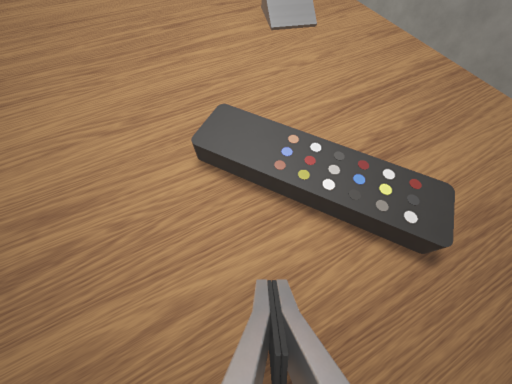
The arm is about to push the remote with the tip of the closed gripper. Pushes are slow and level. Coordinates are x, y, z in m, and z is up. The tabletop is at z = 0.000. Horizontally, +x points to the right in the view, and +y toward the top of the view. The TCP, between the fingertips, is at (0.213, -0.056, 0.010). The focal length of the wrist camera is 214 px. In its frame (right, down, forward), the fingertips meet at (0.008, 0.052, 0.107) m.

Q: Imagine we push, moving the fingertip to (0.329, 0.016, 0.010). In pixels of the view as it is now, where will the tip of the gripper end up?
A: (440, 177)

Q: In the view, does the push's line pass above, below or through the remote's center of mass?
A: Below it

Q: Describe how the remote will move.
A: It slides, and turns counterclockwise by about 30° (seen from above).

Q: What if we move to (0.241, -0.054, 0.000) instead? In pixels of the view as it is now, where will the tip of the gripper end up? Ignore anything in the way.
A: (321, 294)
